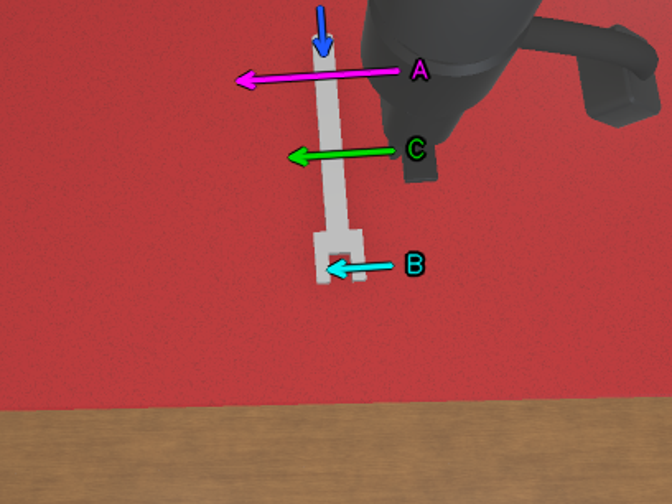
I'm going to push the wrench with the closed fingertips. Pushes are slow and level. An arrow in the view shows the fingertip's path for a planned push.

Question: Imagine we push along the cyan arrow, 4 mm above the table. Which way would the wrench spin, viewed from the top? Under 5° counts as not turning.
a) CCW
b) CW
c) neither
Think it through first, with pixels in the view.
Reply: The push goes from (390, 265) to (330, 269).
In the view, it goes mostly left.
The center of mass is at (332, 166).
The push's line passes below the center of mass.
Pushing left, below the center of mass, turns it clockwise.
Answer: b
